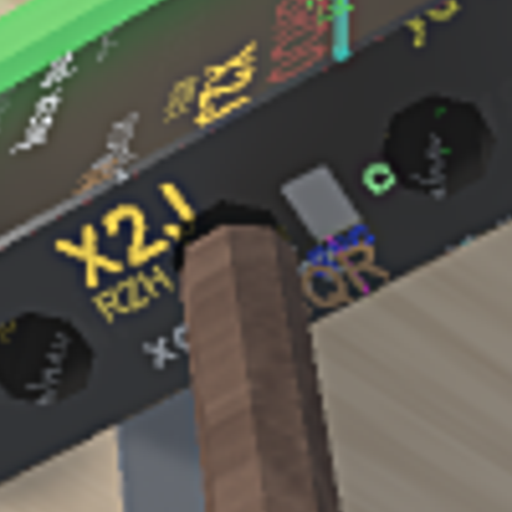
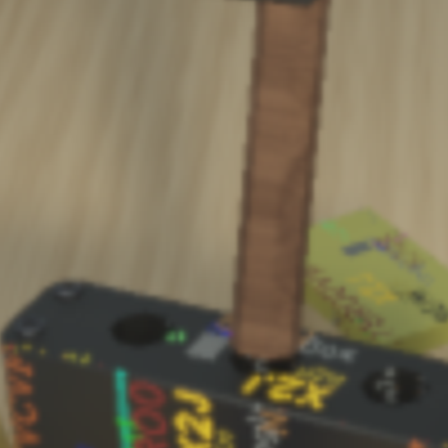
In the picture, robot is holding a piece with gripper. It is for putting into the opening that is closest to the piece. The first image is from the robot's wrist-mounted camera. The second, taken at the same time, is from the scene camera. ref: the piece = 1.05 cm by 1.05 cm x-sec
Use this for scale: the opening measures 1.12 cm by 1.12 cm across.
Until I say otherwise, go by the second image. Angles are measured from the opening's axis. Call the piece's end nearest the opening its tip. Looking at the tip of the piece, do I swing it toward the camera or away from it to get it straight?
Away
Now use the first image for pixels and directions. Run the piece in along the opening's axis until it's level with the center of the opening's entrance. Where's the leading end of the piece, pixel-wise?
[239, 258]
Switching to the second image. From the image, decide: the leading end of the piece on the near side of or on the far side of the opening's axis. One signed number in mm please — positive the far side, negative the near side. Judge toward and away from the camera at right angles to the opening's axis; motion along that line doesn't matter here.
0.7
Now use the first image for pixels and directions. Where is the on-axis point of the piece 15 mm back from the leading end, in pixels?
[254, 381]
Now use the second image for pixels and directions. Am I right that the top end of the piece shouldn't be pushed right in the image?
Yes
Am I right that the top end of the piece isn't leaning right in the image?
No
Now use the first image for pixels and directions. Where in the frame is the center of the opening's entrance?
[233, 256]
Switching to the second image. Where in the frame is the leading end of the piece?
[264, 346]
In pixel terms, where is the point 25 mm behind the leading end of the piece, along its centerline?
[277, 196]
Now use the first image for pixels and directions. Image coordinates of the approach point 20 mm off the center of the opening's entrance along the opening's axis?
[220, 369]
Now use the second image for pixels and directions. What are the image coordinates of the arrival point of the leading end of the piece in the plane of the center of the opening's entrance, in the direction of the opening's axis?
[264, 355]
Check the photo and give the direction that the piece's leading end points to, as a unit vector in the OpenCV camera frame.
[-0.08, 0.94, 0.32]
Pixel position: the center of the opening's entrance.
[265, 357]
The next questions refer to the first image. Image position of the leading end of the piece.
[238, 266]
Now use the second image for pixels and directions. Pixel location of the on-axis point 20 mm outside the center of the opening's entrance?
[259, 250]
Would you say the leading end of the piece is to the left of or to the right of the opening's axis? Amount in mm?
0.1 mm left
